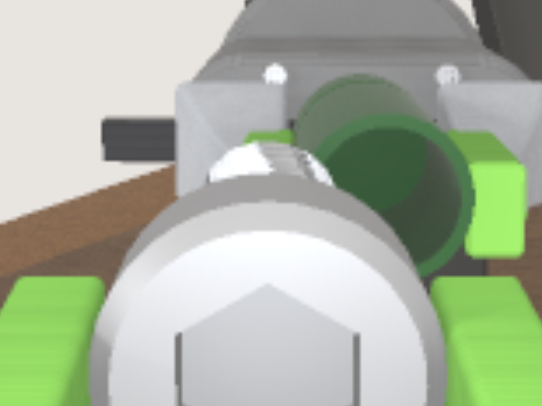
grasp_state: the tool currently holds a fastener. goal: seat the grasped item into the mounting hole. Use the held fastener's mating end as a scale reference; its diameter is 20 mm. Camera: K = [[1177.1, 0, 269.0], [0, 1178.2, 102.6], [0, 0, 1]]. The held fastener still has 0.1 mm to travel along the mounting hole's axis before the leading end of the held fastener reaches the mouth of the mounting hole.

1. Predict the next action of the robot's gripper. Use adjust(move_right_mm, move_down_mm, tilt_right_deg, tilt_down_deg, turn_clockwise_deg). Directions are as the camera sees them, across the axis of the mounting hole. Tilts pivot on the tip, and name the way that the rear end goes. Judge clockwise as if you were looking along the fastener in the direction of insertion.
adjust(16.9, -1.1, 0, 0, 0)
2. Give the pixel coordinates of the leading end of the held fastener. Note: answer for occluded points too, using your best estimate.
[267, 207]
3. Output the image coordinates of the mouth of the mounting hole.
[387, 200]
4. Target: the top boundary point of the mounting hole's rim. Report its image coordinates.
[388, 127]
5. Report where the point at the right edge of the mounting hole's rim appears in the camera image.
[461, 200]
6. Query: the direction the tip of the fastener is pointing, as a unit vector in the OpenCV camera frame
[0.00, -0.14, 0.99]
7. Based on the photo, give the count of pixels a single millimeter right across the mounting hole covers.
7.1
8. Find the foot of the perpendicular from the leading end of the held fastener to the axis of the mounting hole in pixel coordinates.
[387, 200]
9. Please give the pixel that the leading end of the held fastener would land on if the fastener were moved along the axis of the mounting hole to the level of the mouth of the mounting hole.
[267, 207]
